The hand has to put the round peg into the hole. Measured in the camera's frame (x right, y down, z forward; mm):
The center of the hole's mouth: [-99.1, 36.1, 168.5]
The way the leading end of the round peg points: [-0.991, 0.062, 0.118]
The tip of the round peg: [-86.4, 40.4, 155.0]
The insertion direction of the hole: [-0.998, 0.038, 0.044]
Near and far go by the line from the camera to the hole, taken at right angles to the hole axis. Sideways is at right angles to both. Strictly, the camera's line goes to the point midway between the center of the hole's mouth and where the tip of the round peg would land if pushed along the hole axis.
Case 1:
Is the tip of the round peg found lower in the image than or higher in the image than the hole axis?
lower

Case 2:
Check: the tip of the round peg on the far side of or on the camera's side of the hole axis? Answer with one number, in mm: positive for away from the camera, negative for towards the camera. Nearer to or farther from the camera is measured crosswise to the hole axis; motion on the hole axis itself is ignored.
-11.6

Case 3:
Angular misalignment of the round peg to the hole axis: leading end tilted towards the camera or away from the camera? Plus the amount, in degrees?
away, 4.4 degrees

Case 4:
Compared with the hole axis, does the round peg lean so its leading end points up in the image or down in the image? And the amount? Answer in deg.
down, 0.4 degrees
